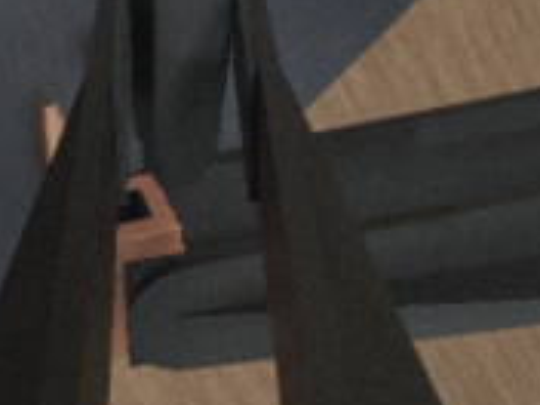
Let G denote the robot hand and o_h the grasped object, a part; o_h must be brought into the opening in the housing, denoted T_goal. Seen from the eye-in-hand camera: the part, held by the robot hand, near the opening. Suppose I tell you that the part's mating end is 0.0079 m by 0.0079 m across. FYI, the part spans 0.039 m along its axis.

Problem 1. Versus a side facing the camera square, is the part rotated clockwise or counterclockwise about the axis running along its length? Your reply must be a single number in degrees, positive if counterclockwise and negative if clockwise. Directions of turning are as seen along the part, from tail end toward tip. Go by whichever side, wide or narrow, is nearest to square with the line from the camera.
24.1
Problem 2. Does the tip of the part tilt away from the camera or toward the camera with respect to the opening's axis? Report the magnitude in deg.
Toward, 2.1°
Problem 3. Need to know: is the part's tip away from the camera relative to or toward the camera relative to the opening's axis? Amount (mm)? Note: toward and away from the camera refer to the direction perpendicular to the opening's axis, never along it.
Toward, 4.4 mm
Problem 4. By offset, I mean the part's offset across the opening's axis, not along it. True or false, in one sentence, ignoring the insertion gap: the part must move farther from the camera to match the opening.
True, it must move farther from the camera.
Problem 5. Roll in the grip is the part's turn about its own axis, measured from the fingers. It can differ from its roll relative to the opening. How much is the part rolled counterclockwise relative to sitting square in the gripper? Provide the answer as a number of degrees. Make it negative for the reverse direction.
22.0
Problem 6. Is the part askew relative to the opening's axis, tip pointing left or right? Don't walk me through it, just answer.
Left
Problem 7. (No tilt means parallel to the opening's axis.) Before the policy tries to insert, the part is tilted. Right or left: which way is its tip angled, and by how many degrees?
Left, 2.6 degrees
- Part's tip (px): (173,172)
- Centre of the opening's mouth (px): (123,207)
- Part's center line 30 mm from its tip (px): (180,10)
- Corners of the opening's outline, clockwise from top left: (94,197), (139,187), (153,217), (107,228)
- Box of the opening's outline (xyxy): [94, 187, 153, 228]
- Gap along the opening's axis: 10.4 mm
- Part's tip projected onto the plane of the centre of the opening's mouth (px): (173,223)
